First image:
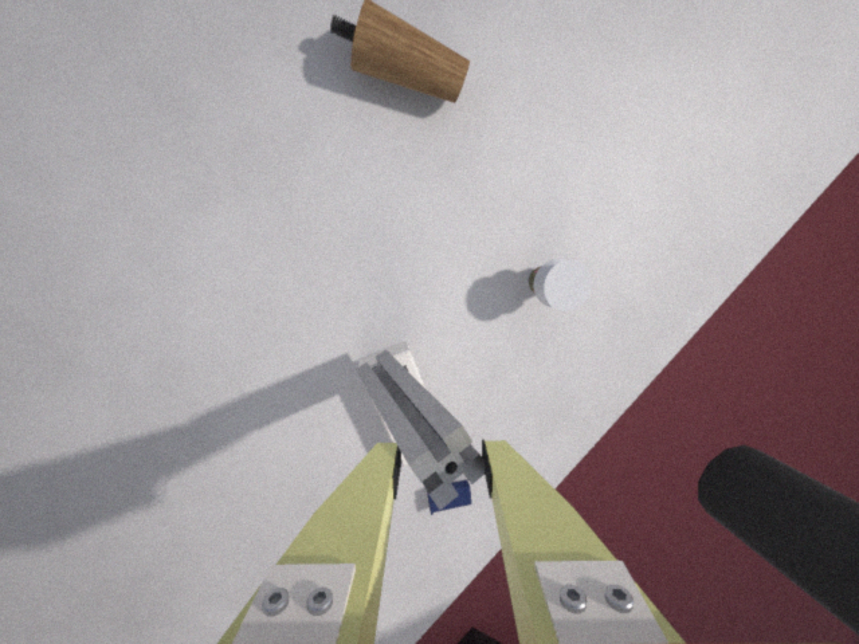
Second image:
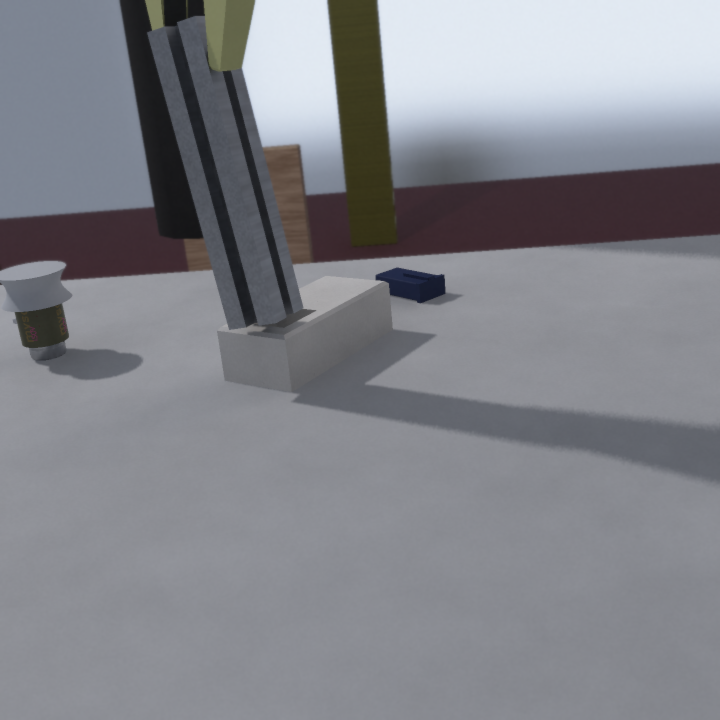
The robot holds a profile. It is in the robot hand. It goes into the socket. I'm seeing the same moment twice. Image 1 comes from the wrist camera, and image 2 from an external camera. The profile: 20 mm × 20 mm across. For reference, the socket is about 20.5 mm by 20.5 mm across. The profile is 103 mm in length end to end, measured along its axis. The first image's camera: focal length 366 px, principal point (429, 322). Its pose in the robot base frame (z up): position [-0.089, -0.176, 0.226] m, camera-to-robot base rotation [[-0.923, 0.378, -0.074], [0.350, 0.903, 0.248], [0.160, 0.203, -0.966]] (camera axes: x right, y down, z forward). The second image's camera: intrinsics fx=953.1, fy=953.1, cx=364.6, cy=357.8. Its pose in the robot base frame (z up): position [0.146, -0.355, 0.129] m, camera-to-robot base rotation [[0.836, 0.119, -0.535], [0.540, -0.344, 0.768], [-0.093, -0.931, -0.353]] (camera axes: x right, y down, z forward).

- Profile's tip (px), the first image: (379, 373)
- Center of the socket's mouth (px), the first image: (396, 386)
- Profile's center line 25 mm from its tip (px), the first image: (390, 387)
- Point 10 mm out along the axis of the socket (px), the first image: (397, 393)
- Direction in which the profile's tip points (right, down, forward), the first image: [-0.34, -0.16, 0.93]
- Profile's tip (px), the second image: (266, 318)
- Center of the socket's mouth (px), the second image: (278, 316)
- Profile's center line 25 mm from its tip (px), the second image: (248, 251)
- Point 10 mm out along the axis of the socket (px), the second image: (275, 290)
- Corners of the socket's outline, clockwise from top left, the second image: (240, 322), (274, 305), (317, 310), (284, 327)
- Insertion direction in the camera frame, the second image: [0.09, 0.93, 0.35]
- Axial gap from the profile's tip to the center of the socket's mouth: 4 mm
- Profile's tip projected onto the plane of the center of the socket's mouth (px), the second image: (268, 328)
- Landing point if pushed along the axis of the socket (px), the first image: (379, 370)

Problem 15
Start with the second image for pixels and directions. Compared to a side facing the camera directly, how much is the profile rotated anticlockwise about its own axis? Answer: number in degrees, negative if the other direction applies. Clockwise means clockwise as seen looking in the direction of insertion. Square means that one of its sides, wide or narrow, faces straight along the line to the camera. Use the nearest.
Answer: -34

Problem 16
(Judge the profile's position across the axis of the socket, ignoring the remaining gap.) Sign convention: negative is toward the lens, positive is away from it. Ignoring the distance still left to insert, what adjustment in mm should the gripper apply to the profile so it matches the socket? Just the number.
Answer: 13

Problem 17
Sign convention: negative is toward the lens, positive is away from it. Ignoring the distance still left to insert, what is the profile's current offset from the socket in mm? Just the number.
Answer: -13

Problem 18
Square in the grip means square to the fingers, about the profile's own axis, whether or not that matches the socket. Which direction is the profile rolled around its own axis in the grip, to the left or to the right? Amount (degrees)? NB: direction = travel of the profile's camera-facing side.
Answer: 28 degrees right

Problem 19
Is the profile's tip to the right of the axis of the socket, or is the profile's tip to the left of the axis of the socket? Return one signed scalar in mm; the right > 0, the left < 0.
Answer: -5

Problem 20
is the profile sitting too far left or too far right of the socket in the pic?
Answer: too far left

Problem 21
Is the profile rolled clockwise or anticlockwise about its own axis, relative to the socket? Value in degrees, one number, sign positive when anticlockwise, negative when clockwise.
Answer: 9

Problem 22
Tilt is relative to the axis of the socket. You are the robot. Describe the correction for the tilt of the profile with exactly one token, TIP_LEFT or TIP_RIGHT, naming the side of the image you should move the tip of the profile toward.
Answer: TIP_LEFT

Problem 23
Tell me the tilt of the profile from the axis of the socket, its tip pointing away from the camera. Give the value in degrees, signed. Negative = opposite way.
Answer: -8

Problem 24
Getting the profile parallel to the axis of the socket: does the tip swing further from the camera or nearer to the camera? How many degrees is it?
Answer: 8 degrees further

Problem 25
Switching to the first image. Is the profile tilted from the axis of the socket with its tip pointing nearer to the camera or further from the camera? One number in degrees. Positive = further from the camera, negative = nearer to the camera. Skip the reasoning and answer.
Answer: 1
